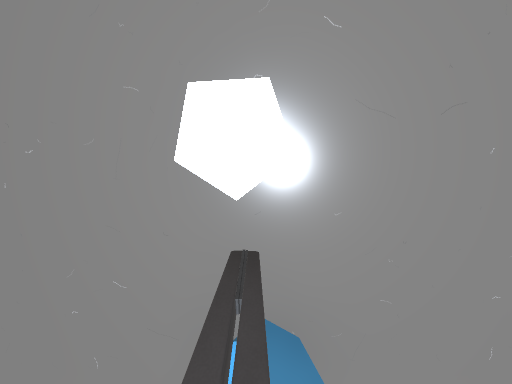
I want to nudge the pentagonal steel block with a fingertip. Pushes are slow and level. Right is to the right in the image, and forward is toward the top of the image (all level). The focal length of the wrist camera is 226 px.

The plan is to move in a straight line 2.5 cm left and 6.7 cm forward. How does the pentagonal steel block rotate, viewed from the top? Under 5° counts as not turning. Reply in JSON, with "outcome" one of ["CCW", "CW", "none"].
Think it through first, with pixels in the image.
The push goes from (245, 256) to (191, 127).
In the image, it goes mostly up.
The center of mass is at (237, 137).
The push's line passes left of the center of mass.
Pushing up, left of the center of mass, turns it clockwise.
Answer: {"outcome": "CW"}
